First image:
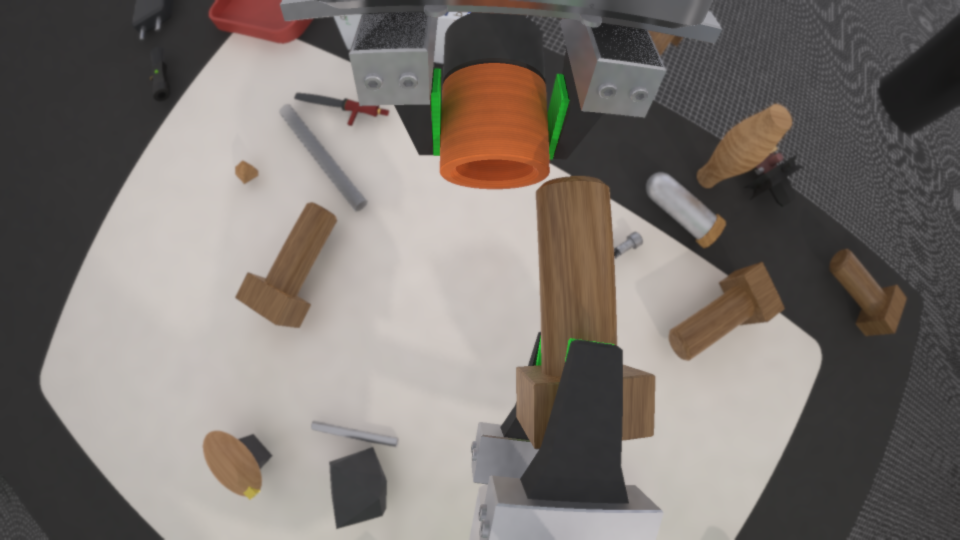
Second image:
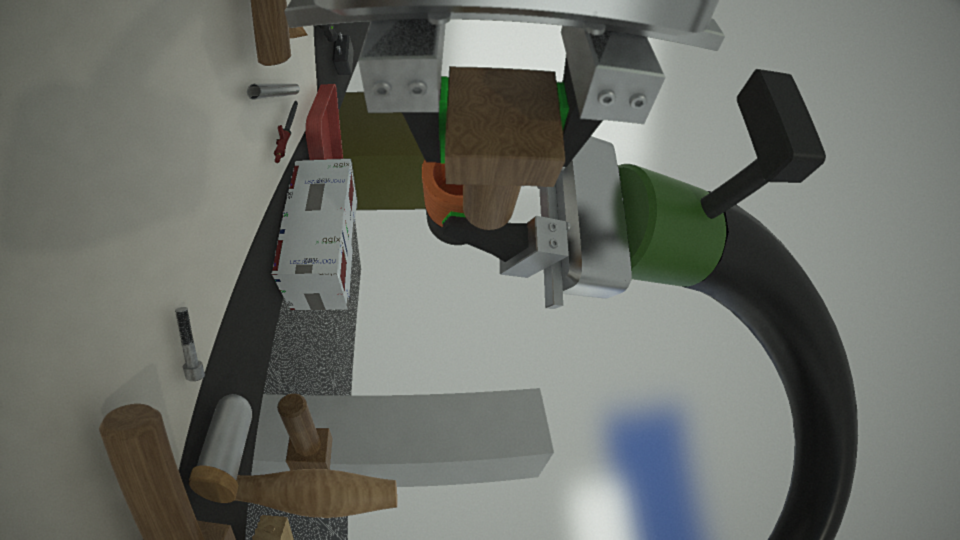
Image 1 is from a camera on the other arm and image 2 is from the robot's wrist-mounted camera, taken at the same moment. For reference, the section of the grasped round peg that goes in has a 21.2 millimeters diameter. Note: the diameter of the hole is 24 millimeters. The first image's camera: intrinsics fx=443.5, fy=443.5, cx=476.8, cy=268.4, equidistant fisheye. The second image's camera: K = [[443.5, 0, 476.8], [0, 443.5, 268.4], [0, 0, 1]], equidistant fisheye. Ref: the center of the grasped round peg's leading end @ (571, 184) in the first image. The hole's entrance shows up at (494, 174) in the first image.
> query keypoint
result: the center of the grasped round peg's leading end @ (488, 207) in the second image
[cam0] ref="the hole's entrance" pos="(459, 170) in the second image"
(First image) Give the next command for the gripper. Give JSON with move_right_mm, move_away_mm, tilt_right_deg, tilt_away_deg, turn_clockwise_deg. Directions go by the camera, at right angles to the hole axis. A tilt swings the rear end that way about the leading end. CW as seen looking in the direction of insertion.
{"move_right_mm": -22.9, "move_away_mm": 8.1, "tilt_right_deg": -2, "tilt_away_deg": -1, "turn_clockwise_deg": 0}
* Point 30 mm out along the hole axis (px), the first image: (494, 271)
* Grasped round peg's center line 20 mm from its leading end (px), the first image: (576, 254)
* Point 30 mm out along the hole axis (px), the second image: (461, 131)
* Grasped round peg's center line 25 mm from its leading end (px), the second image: (492, 180)
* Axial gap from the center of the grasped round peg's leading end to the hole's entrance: 6.0 mm
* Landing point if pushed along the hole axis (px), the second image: (487, 213)
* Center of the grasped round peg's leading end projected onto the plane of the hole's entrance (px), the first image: (571, 164)
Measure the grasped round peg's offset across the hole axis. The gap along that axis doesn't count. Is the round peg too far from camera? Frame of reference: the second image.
No
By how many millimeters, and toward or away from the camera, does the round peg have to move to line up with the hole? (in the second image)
19.9 mm away from the camera.
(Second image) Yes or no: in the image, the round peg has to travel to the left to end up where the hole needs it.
Yes
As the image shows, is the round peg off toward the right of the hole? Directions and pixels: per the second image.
Yes
